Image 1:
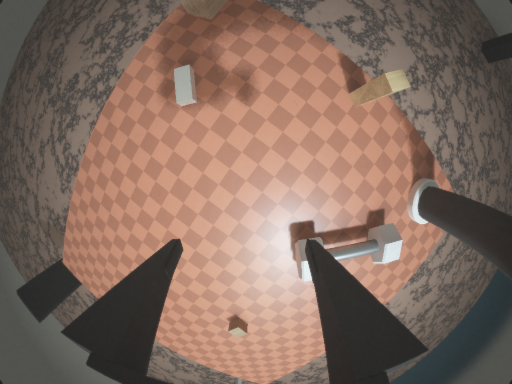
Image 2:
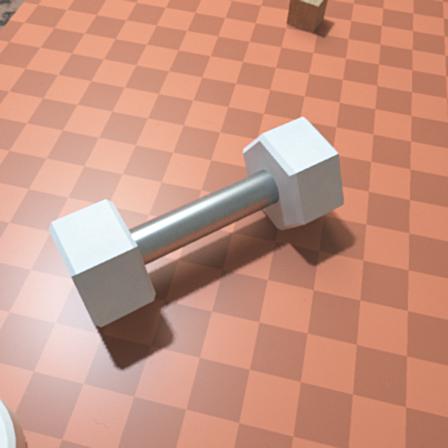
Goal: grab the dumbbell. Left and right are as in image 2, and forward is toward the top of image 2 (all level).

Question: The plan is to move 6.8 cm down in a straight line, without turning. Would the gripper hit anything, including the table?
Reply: No.
